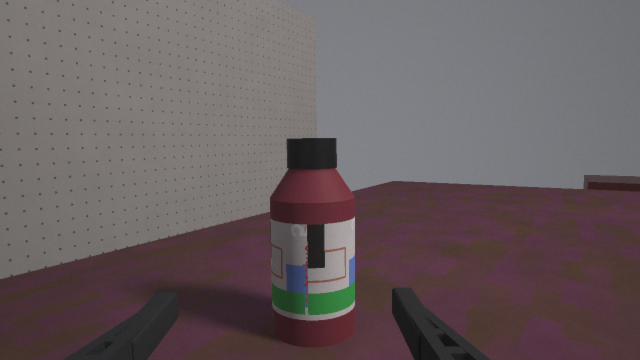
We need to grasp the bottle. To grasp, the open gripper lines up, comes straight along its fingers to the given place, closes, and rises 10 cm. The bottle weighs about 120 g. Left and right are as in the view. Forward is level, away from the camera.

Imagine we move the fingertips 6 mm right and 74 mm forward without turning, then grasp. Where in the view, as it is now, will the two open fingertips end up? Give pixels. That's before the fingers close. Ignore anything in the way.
[234, 251] and [378, 249]

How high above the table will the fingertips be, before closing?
47 mm

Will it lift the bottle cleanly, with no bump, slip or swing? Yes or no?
Yes

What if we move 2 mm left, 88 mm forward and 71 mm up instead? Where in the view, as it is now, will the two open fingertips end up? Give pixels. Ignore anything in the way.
[221, 125] and [361, 123]

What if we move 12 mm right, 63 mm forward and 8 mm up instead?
[242, 242] and [394, 239]

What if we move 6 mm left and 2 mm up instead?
[163, 301] and [377, 297]

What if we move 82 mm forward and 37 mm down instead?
[229, 309] and [366, 306]

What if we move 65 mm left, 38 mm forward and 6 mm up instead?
[68, 262] and [240, 259]

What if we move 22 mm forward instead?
[197, 284] and [383, 280]
